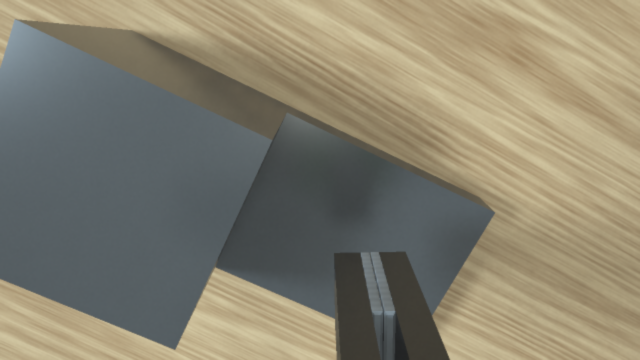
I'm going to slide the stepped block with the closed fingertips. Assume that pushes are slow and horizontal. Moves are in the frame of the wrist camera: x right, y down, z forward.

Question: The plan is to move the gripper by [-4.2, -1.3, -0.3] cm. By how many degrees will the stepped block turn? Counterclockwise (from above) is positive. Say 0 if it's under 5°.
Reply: 0

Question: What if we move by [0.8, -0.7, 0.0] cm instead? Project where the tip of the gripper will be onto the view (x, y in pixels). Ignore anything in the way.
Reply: [404, 259]
